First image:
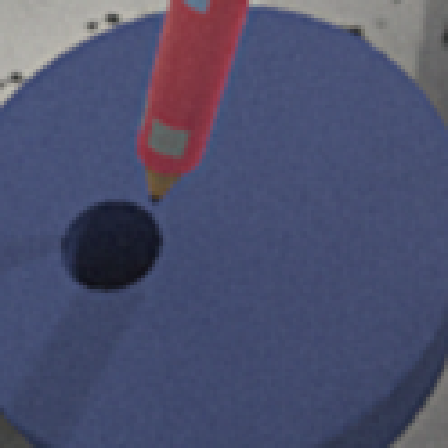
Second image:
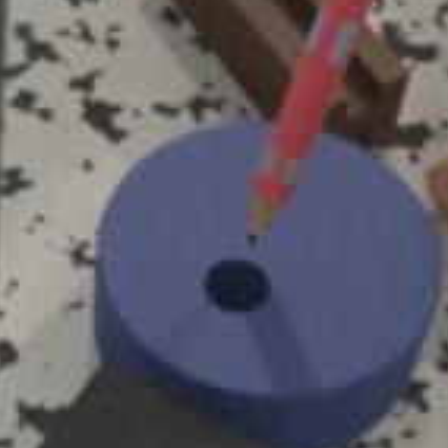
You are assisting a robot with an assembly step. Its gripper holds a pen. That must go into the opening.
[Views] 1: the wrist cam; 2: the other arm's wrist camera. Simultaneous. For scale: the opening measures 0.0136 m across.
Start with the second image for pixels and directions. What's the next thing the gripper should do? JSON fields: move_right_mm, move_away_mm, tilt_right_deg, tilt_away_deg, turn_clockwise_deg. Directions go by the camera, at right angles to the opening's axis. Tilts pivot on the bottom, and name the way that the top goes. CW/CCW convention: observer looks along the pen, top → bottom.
{"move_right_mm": -1.2, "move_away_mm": -7.4, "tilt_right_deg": -9, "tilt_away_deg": -15, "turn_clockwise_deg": 0}
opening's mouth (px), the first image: [110, 245]
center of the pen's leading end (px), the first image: [154, 202]
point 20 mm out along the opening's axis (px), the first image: [78, 179]
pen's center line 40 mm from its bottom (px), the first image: [201, 28]
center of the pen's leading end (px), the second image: [250, 244]
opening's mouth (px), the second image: [237, 285]
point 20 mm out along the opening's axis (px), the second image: [247, 226]
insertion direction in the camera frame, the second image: [0.08, 0.56, 0.82]
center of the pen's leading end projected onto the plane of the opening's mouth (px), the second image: [247, 258]
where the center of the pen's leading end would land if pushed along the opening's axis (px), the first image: [160, 217]
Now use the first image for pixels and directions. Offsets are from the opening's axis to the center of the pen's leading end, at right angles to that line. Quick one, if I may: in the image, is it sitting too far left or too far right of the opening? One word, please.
right
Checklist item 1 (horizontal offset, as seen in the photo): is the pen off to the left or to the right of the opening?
Right
